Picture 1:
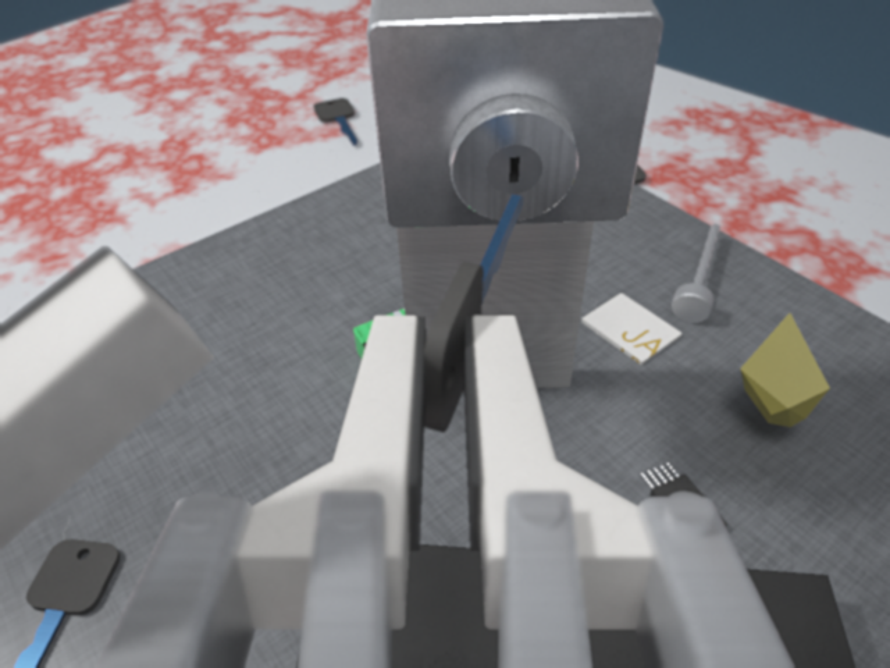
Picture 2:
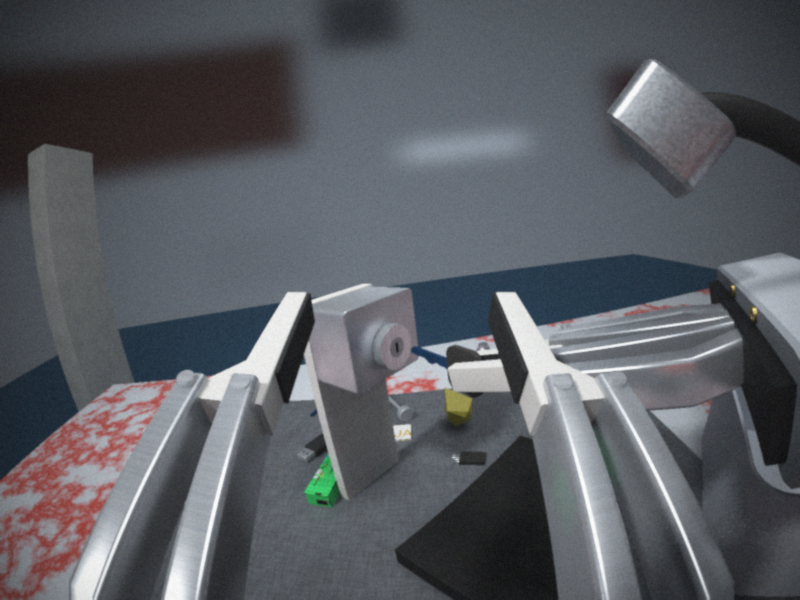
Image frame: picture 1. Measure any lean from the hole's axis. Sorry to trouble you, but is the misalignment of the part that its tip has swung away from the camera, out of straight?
Yes
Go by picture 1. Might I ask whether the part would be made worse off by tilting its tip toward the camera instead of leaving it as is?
No
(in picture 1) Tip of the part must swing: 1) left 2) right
1
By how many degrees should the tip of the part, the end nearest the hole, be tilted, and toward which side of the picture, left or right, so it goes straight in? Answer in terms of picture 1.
18° to the left
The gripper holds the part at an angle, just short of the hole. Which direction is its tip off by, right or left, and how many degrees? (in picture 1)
Right, 18 degrees
